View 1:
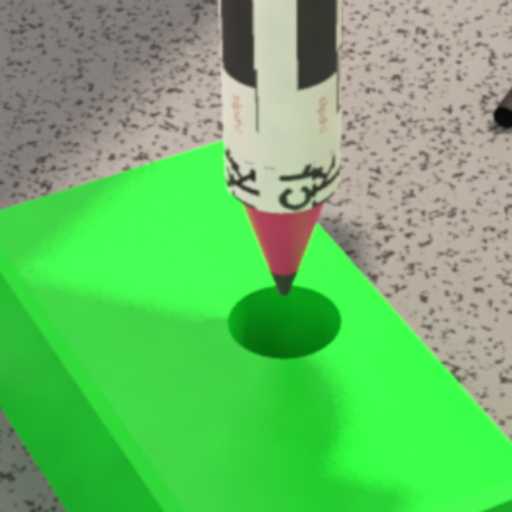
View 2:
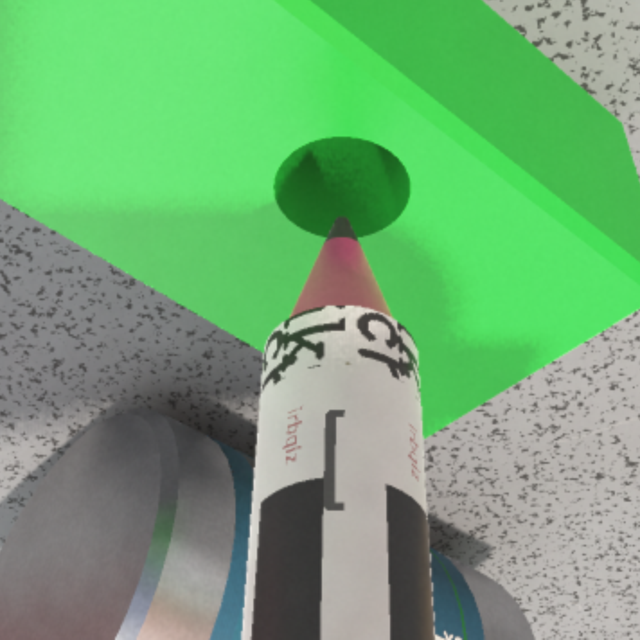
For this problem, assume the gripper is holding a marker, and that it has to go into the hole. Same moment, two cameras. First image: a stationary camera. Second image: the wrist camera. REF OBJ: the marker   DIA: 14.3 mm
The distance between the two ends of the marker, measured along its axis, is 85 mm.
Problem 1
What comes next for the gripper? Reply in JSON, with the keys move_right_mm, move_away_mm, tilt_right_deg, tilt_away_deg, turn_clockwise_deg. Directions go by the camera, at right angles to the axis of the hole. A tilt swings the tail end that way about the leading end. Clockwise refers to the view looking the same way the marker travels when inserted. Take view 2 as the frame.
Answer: {"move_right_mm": 0.0, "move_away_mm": 0.0, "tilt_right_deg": 0, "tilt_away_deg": 0, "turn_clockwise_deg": 0}
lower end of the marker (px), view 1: (284, 292)
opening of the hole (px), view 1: (284, 321)
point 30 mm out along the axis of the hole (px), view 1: (281, 132)
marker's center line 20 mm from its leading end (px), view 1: (282, 166)
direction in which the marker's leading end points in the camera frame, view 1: [0.00, 0.73, 0.68]
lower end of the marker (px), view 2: (341, 221)
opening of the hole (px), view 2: (342, 189)
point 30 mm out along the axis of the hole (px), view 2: (339, 416)
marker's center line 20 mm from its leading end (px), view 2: (340, 371)
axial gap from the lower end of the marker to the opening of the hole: 4.9 mm
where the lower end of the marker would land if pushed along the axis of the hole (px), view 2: (342, 189)
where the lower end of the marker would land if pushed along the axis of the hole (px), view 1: (284, 321)
